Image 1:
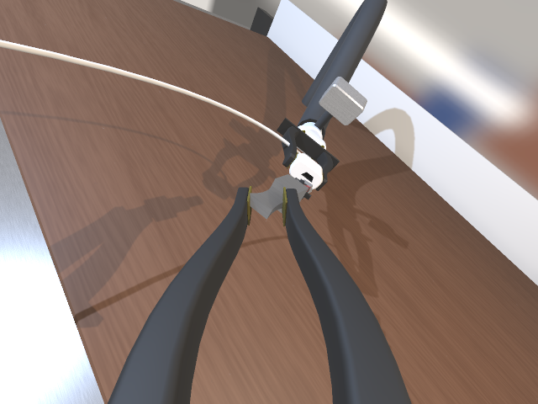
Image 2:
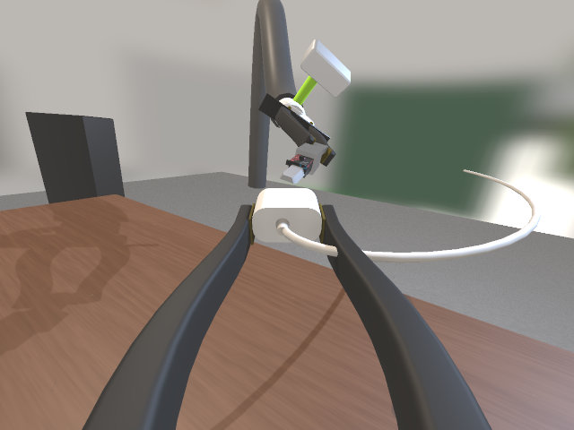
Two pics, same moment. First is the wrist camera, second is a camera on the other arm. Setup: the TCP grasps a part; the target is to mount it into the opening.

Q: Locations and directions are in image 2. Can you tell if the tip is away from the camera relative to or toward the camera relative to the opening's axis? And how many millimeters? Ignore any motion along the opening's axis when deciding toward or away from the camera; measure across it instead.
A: Toward, 4 mm

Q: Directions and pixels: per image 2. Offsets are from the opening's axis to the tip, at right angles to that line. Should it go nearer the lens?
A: No

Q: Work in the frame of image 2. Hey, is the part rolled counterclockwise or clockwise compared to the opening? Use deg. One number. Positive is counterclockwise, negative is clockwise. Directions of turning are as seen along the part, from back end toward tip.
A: +10

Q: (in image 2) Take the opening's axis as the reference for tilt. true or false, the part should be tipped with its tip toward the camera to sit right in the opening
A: true

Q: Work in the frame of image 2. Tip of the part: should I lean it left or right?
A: Right.

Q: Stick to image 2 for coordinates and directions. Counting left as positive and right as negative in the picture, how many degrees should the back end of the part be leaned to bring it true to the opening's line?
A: 23°
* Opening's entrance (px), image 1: (308, 176)
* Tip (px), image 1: (307, 184)
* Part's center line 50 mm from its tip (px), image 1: (283, 195)
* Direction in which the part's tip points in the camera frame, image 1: [0.46, -0.21, 0.86]
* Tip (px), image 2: (287, 178)
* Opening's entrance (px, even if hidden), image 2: (283, 201)
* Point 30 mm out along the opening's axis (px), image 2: (283, 181)
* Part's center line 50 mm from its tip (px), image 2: (310, 156)
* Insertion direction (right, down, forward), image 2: [0.00, 0.50, -0.87]
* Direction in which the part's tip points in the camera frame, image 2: [-0.38, 0.49, -0.78]
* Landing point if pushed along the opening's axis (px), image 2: (287, 195)
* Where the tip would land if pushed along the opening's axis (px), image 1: (308, 172)
